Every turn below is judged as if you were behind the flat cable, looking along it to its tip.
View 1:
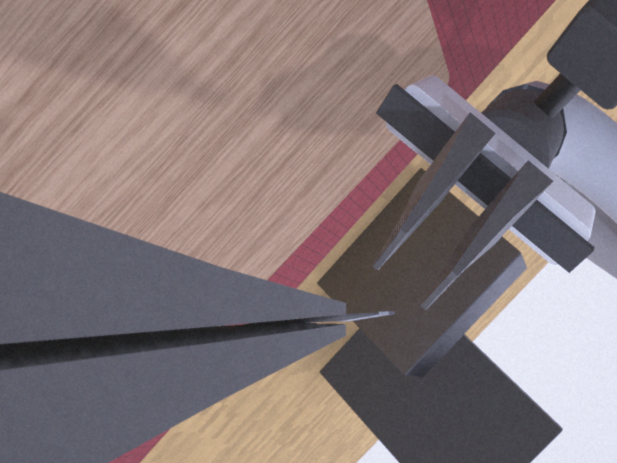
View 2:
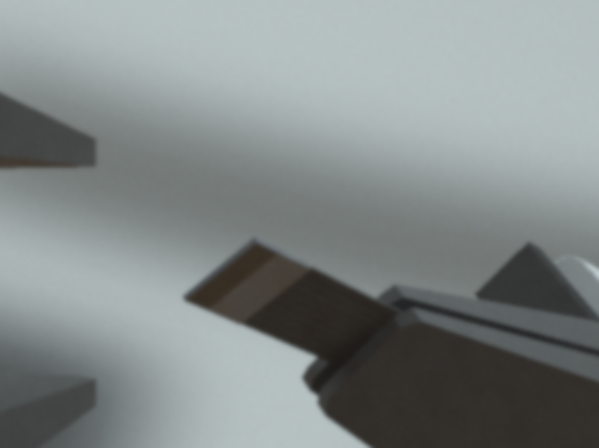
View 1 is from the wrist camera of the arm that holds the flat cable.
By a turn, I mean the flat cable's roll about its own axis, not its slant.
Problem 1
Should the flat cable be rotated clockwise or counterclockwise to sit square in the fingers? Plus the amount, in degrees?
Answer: clockwise, 9°
